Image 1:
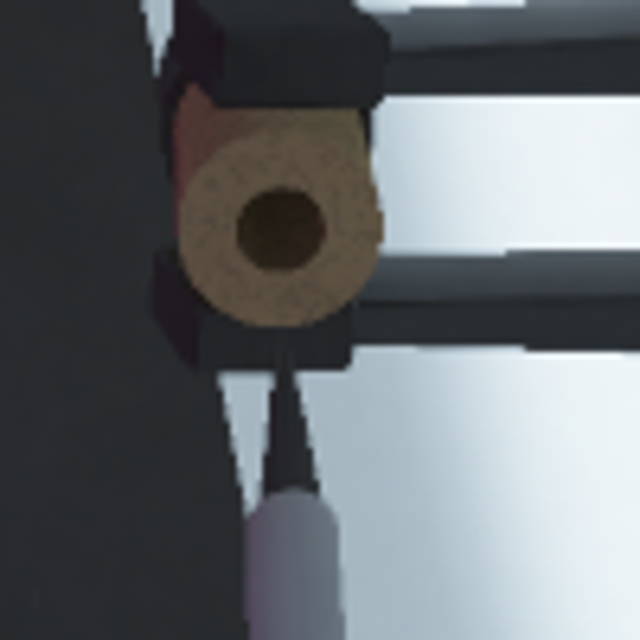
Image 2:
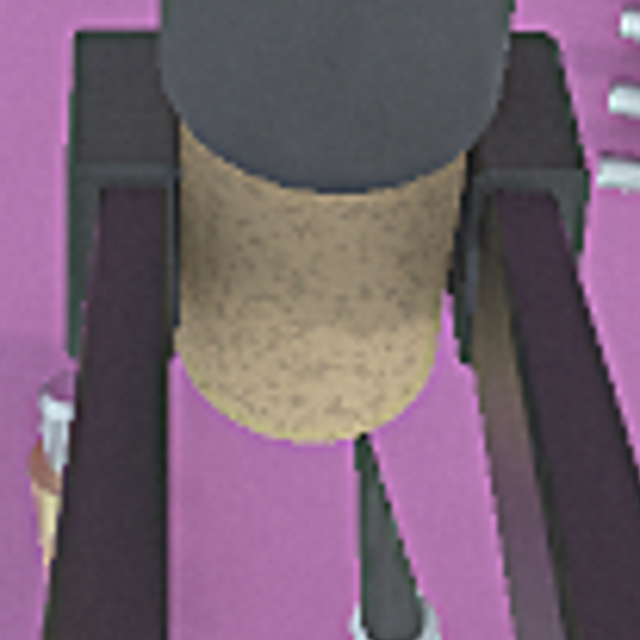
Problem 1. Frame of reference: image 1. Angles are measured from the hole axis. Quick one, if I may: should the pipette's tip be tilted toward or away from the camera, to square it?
Away
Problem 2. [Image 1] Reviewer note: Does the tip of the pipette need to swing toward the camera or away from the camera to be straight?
The tip needs to swing 9° away from the camera.
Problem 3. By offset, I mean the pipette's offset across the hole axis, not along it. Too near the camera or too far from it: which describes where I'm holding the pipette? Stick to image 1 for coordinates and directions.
Too far from it.
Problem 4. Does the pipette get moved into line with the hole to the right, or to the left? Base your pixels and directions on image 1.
right
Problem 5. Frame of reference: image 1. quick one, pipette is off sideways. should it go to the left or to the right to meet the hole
to the right
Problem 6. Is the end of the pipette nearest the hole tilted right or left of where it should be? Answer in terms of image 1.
right
